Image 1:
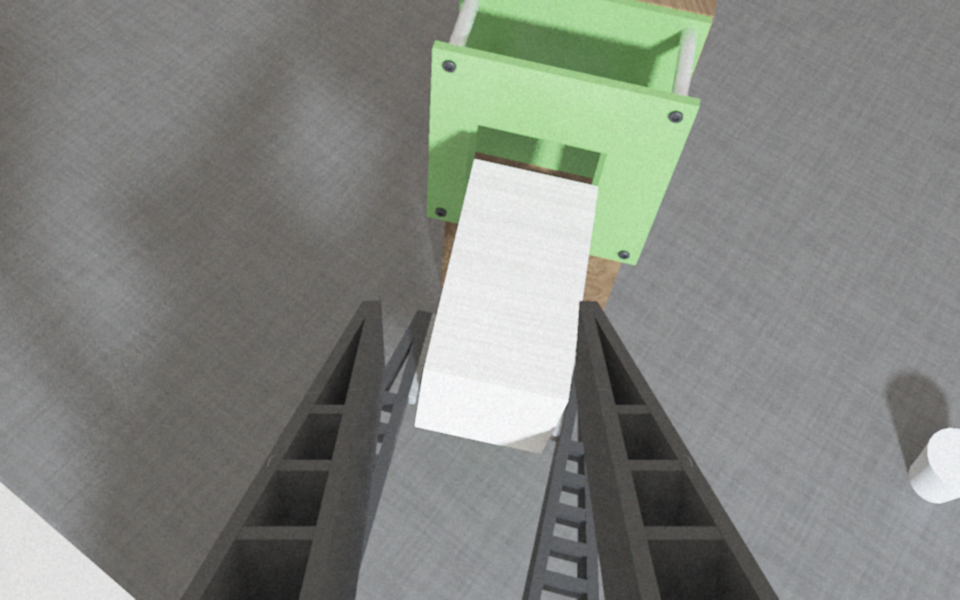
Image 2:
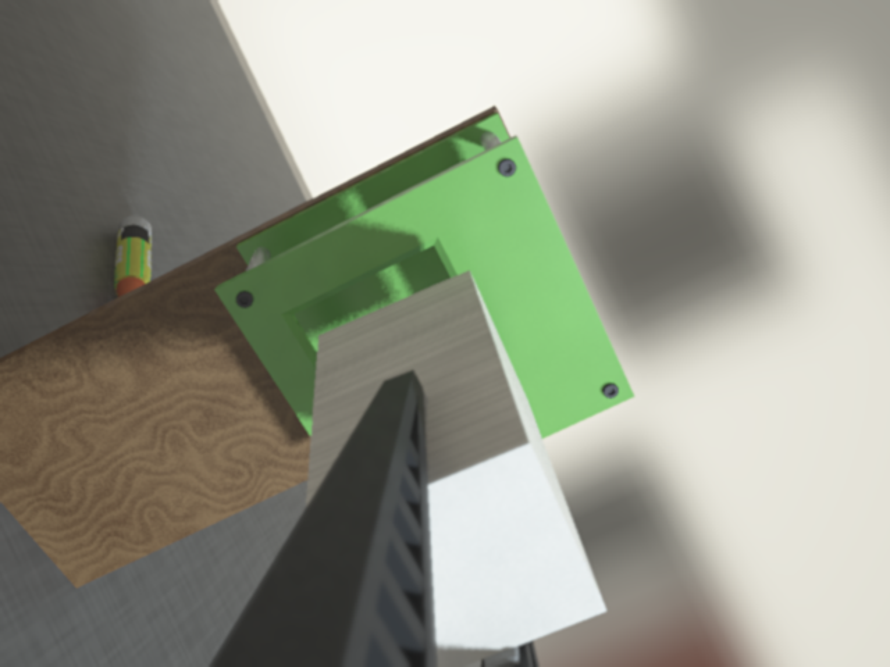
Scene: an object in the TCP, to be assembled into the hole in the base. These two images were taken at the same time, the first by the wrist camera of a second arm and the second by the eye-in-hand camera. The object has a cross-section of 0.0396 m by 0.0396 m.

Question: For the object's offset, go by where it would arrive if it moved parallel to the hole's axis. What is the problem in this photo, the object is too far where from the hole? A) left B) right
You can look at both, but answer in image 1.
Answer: B
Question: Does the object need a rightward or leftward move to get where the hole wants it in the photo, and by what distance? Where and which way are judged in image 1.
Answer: Leftward, 0.9 mm
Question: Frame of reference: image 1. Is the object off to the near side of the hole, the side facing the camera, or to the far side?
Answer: near
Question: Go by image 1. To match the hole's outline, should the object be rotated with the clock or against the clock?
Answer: against
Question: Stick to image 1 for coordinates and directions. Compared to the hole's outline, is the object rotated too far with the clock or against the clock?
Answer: with
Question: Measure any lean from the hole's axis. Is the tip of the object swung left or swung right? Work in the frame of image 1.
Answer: It's swung left.
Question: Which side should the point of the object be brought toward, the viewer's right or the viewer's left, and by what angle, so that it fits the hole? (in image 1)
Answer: The viewer's right, 3°
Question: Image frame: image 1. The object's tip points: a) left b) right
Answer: a
